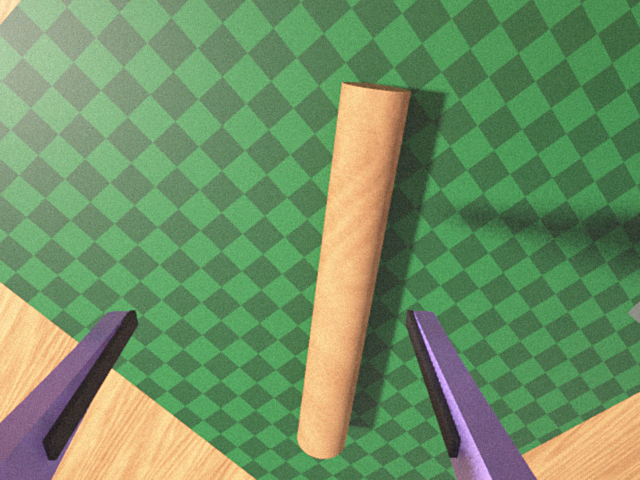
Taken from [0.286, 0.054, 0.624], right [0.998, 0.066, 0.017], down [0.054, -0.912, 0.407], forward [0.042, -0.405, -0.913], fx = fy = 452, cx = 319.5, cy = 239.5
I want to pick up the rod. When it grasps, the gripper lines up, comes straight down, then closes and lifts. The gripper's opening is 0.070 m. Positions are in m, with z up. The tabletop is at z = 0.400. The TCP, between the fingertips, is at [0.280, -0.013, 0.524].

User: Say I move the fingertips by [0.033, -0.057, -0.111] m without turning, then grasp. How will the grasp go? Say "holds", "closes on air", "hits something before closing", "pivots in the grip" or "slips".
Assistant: holds

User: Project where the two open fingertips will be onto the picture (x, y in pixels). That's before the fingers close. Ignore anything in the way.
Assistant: [282, 292] and [411, 292]
